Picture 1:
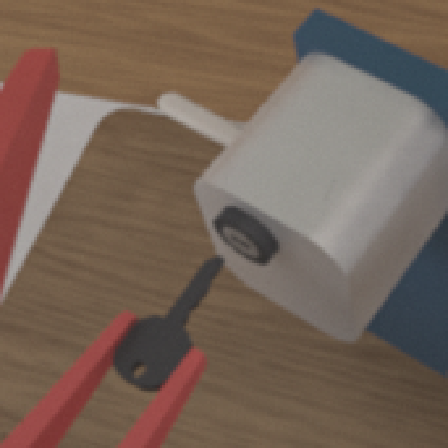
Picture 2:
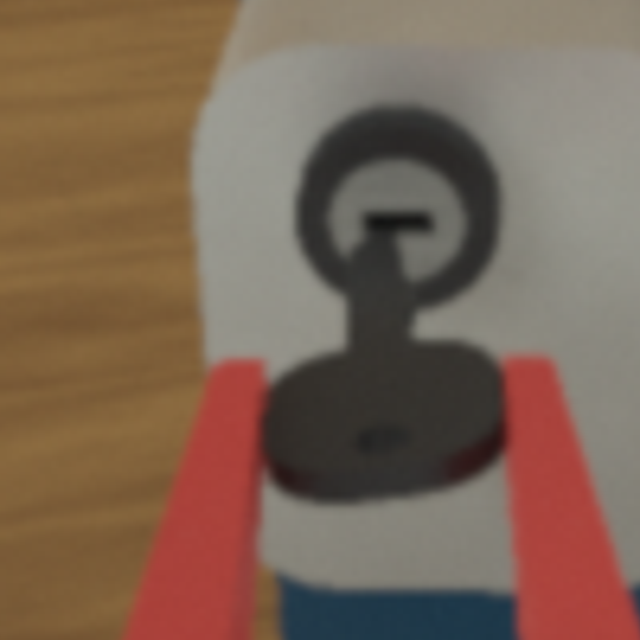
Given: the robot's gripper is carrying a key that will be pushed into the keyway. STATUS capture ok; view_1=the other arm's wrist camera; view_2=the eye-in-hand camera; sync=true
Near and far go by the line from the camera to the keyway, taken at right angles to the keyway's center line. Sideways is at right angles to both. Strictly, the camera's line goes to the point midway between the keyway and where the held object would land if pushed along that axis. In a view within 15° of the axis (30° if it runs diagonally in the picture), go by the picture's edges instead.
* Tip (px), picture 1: (221, 258)
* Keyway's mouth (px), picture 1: (240, 242)
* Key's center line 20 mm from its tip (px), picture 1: (177, 319)
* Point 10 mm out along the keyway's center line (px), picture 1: (217, 270)
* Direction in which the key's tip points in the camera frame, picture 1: [0.50, -0.72, 0.49]
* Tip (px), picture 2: (384, 240)
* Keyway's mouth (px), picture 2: (397, 222)
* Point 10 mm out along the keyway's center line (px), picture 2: (390, 271)
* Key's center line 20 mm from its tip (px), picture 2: (384, 351)
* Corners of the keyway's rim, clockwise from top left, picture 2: (360, 209), (433, 210), (433, 234), (361, 233)
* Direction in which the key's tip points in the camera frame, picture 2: [-0.07, -0.53, 0.85]
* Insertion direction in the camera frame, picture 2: [0.00, -0.52, 0.85]
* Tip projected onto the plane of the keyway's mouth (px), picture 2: (389, 206)
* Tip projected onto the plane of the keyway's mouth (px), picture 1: (237, 238)

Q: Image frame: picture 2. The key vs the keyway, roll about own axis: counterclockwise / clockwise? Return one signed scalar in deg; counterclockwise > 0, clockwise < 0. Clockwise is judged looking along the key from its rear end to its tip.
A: 7.4

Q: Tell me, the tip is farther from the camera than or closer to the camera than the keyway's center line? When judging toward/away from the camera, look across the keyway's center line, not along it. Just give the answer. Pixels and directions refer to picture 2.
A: Closer

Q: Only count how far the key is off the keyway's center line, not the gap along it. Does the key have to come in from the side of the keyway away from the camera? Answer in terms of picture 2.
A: No
